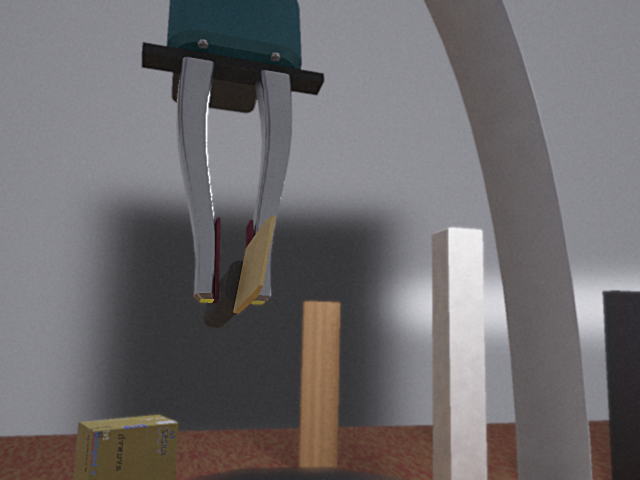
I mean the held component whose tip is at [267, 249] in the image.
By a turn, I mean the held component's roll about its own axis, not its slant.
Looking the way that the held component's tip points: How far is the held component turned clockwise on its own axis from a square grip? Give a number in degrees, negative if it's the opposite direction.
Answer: -10
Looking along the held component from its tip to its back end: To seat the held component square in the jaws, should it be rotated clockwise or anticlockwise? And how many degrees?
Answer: Anticlockwise, 10°
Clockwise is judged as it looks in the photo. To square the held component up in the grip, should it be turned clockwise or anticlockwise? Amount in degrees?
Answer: Anticlockwise, 10°
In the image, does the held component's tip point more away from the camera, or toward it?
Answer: Toward
